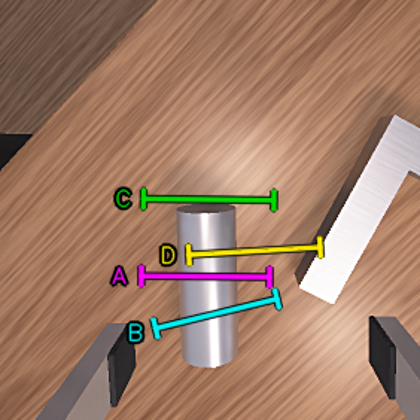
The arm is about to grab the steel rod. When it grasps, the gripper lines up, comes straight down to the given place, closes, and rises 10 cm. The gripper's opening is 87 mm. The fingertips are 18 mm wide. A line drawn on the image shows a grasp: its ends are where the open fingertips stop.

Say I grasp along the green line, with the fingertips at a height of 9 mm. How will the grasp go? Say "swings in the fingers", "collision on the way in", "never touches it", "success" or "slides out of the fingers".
swings in the fingers
